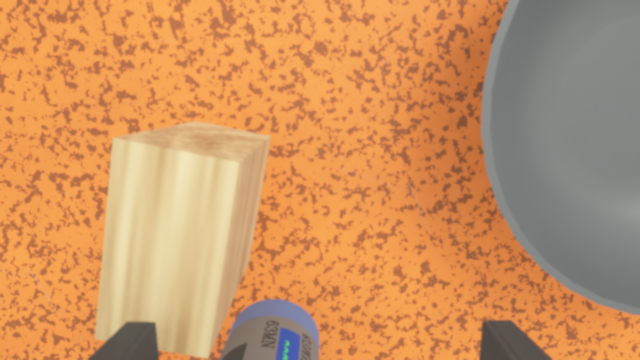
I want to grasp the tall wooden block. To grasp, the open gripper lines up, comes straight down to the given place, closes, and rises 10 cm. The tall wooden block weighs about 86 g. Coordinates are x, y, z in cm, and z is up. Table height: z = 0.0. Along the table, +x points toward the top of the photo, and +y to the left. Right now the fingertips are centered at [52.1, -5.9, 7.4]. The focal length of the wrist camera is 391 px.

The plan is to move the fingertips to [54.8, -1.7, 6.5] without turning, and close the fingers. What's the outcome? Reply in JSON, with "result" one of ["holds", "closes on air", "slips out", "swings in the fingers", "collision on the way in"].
{"result": "holds"}
